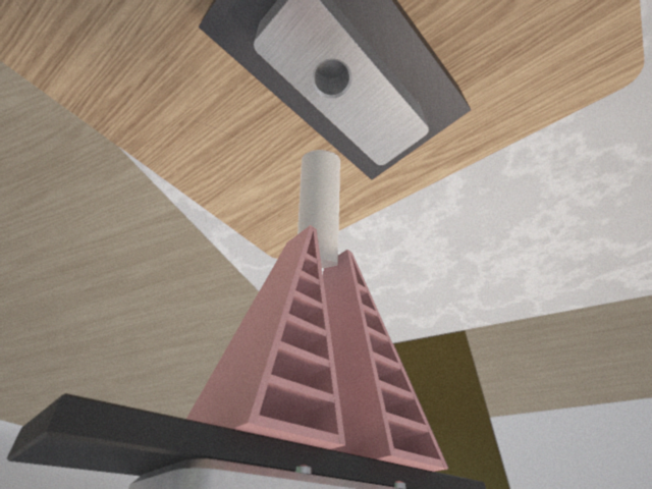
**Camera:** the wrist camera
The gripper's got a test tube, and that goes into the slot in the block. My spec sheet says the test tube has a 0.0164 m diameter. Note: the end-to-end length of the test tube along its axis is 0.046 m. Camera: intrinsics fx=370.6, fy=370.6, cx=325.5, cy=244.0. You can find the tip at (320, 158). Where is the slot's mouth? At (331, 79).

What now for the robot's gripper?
Swing the test tube's rear end 3.5° right and 25.6° closer to the camera, pivoting on its tip. Shift the test tube 6.4 mm right and 6.4 mm closer to the camera. Then slide it straight in.
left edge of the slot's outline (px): (314, 80)
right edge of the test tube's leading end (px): (338, 158)
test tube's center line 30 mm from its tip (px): (318, 225)
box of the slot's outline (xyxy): [314, 61, 349, 96]
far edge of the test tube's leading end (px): (322, 166)
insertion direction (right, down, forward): [-0.02, -0.76, 0.65]
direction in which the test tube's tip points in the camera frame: [0.03, -0.97, 0.26]
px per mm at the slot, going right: 1.9
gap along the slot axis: 58.2 mm
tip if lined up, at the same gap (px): (335, 145)
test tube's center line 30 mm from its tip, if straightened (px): (321, 207)
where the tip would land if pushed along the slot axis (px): (320, 91)
